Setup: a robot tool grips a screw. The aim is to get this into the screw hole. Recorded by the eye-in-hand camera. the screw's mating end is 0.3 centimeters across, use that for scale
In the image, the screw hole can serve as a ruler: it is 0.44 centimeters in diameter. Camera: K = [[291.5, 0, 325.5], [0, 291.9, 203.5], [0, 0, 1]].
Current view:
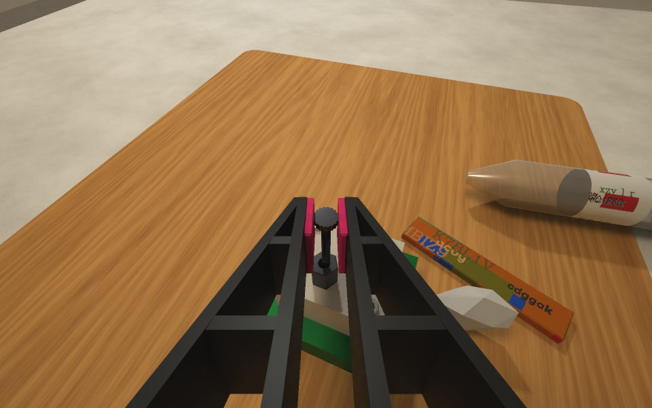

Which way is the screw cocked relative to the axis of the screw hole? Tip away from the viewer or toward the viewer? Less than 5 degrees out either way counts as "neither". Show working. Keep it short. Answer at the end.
If it were straight, the screw would be seen about 30° from end-on
It's seen about 29° from end-on
Its top leans 30 - 29 = 1° toward the viewer, so its tip points away from the viewer
Final answer: neither
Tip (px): (325, 260)
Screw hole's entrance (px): (324, 263)
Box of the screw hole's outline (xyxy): [317, 257, 330, 268]
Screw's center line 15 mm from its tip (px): (325, 235)
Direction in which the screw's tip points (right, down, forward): [0.00, 0.65, 0.76]
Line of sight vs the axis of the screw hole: 29 degrees
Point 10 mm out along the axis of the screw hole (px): (324, 247)
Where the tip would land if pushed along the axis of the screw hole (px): (325, 263)
